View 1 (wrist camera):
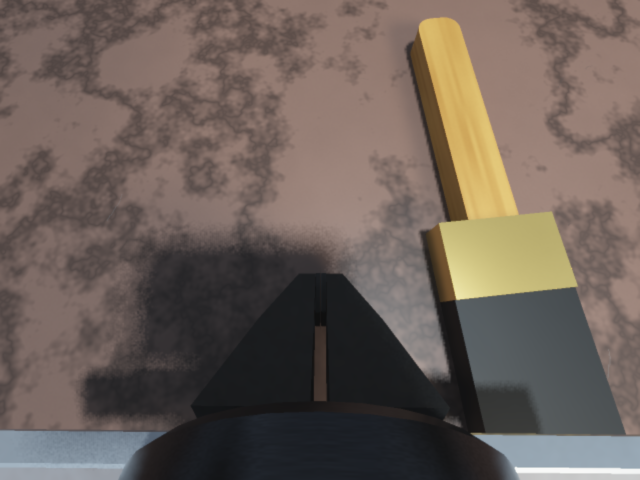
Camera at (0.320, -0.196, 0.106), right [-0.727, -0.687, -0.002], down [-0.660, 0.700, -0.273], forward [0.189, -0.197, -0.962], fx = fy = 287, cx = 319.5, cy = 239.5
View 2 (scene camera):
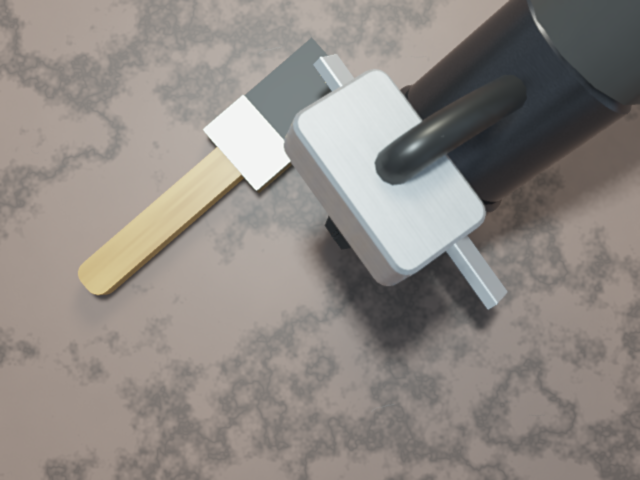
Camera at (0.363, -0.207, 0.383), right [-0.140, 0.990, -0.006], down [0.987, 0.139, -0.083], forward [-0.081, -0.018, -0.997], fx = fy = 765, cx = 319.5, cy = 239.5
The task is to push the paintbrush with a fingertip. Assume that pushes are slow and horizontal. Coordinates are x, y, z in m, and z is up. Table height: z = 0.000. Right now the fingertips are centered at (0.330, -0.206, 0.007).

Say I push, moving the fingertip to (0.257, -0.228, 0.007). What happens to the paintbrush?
It slides, and turns counterclockwise by about 20° (seen from above).

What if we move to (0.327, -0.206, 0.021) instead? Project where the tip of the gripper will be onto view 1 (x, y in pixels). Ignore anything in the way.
(325, 278)

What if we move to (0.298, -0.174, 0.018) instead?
(323, 442)

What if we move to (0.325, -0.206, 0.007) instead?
(329, 288)
